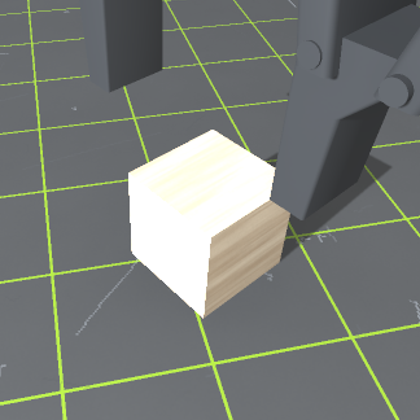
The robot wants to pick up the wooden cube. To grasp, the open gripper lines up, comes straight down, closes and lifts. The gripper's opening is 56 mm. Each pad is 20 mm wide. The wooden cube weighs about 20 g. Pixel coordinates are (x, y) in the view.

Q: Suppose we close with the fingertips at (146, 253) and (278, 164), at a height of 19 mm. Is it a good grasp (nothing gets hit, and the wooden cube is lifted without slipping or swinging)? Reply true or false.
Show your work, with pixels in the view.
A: Way in: clear.
The fingers overlap it by 13 mm from their tips.
Width at the pads: 32 mm
Once gripped, the pads press on it head-on.
Weight: about 20 g
Center of mass: (208, 220), 1 mm horizontally from the middle of where it's gripped
The pads can hold that.
Answer: true
